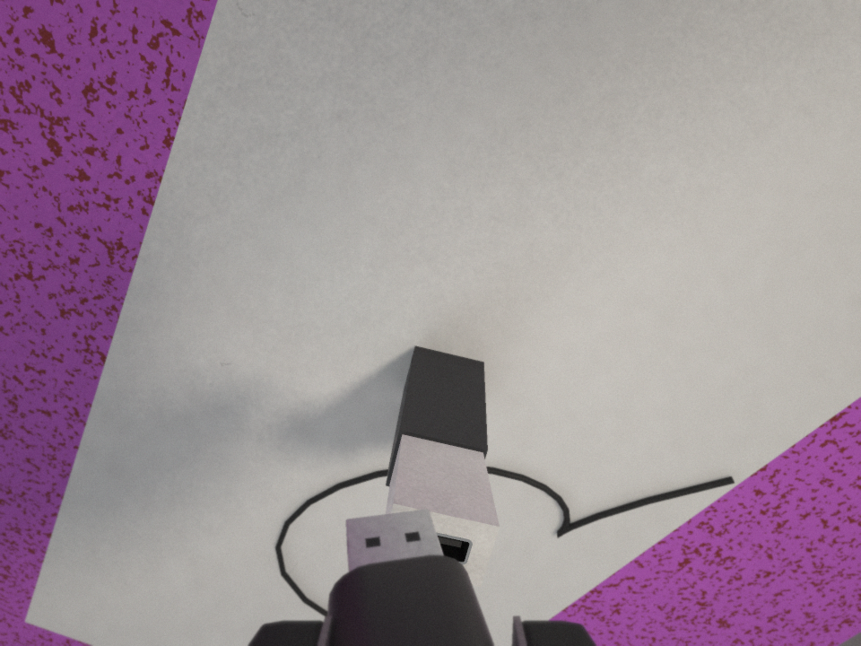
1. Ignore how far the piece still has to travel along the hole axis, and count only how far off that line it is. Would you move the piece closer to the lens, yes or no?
No
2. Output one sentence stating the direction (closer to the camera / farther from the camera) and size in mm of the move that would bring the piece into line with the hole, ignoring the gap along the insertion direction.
Move it 22.8 mm farther from the camera.
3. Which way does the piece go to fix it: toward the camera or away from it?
Away from the camera, 22.8 mm.
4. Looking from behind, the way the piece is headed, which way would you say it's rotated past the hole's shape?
Counterclockwise.
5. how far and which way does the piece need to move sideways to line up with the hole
8.6 mm right
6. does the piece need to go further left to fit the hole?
no
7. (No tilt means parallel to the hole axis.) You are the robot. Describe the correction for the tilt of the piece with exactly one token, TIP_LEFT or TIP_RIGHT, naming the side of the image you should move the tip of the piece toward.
TIP_RIGHT
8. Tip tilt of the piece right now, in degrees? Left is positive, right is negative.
+12°
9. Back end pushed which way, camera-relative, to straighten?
Toward the camera.
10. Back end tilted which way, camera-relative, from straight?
Away from the camera.
